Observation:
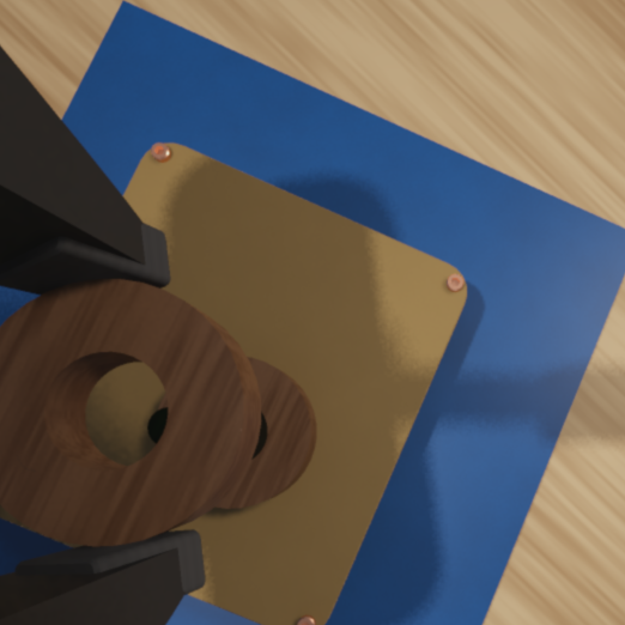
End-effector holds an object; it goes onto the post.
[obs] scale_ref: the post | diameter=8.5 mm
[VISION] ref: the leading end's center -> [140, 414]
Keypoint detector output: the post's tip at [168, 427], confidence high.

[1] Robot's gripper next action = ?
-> It's lined up and straight, so push it straight on.
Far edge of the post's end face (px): [147, 425]
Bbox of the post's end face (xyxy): [147, 407, 189, 447]
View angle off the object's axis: 33°
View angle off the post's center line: 30°
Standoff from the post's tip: 10.2 mm
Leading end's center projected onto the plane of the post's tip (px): [172, 417]
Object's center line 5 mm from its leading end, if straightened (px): [121, 412]
